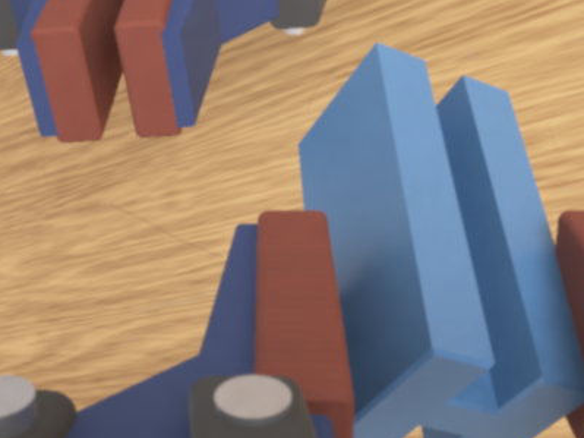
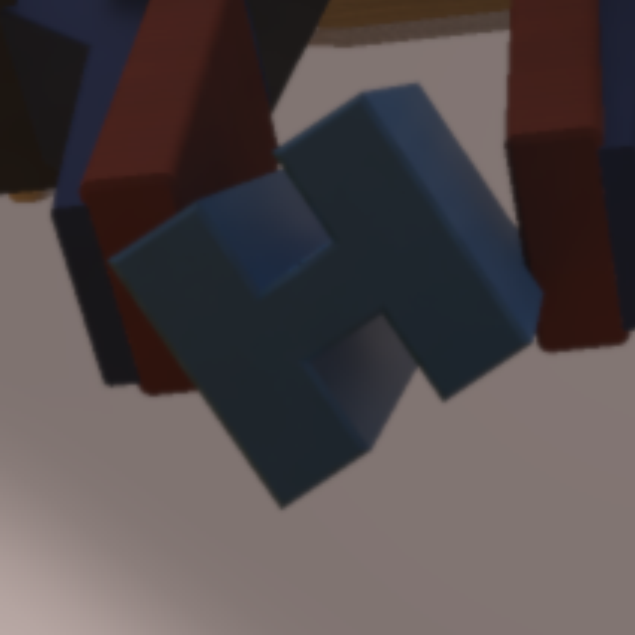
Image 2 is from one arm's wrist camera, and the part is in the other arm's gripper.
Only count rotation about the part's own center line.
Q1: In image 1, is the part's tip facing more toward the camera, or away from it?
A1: Away
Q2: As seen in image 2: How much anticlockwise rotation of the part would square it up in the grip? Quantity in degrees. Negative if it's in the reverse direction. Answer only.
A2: -27
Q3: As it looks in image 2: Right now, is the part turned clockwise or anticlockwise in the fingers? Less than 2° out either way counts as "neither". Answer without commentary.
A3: Anticlockwise
